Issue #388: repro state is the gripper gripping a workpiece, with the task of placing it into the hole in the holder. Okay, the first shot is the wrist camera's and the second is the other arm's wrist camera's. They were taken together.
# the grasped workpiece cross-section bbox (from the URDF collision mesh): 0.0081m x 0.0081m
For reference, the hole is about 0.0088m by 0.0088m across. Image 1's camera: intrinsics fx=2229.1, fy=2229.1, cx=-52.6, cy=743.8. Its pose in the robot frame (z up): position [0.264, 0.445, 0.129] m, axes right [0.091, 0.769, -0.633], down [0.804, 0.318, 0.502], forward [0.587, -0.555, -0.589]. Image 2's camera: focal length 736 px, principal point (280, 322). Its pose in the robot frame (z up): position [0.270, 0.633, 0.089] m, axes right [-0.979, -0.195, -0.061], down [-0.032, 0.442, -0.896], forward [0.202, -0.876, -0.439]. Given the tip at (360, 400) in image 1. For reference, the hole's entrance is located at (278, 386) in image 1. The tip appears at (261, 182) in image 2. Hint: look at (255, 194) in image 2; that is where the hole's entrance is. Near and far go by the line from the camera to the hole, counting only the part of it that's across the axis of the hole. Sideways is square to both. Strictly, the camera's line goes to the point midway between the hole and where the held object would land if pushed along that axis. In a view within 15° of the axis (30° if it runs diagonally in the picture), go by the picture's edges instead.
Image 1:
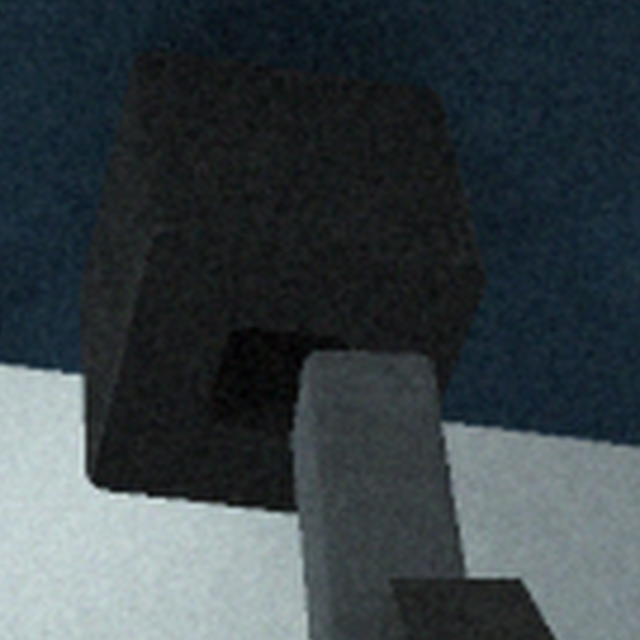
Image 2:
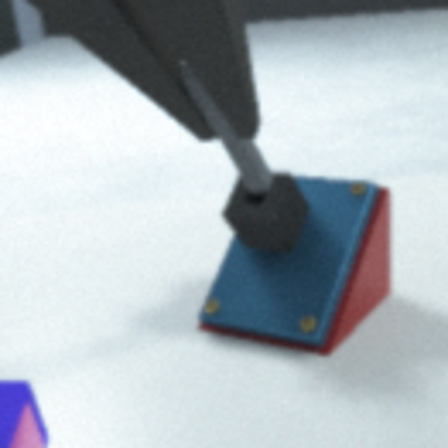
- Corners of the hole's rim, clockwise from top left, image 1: (232, 326), (358, 343), (323, 442), (202, 427)
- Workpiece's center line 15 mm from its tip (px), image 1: (380, 558)
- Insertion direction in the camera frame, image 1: [0.02, -0.73, 0.68]
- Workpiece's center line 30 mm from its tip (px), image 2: (228, 126)
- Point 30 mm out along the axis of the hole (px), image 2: (223, 144)
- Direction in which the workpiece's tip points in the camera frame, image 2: [0.33, 0.47, 0.82]
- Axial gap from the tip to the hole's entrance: 11.4 mm
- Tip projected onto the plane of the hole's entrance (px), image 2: (272, 201)
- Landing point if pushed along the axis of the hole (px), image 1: (342, 293)
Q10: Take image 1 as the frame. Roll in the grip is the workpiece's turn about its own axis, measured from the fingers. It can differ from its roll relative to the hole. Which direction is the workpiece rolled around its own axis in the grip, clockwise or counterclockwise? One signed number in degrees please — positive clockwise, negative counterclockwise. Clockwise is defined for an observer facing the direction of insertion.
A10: 0
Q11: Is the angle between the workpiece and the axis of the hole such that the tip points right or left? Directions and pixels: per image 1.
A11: Right
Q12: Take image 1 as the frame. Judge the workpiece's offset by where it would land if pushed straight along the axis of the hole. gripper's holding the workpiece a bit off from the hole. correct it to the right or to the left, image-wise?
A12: to the left
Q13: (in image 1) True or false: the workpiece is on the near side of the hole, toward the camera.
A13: True
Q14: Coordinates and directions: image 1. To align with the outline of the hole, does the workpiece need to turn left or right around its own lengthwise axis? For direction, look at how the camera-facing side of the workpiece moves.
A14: Right
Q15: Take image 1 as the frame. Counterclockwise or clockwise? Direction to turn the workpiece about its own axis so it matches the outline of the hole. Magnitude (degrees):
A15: Clockwise, 8°
